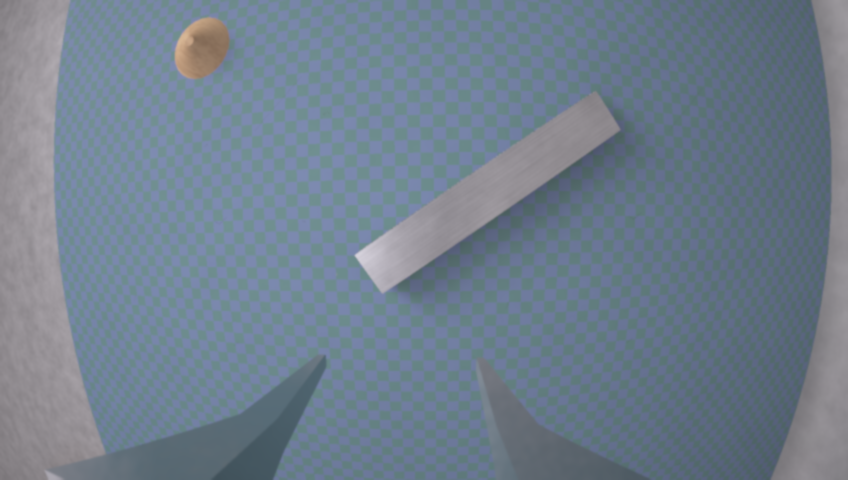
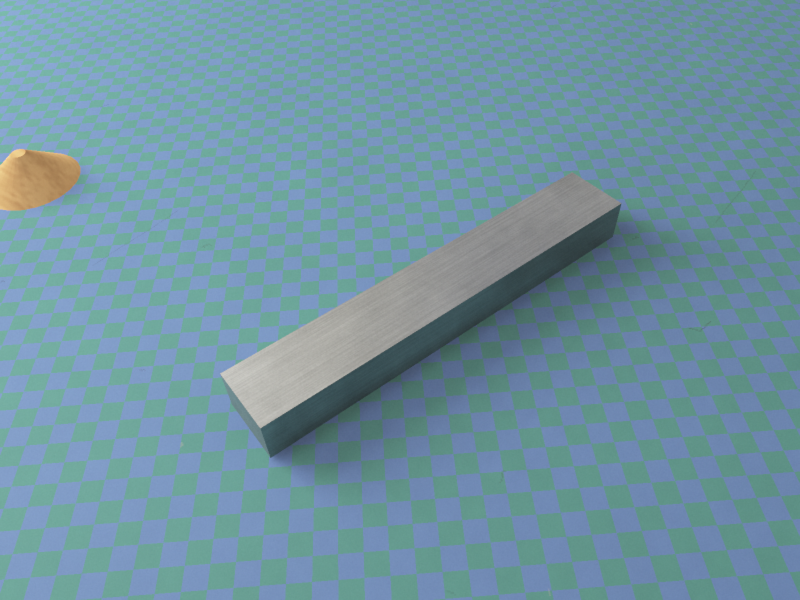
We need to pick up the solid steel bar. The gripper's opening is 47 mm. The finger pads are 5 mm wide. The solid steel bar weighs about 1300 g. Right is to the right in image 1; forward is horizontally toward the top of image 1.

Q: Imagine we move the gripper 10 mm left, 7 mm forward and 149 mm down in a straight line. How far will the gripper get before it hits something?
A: All the way
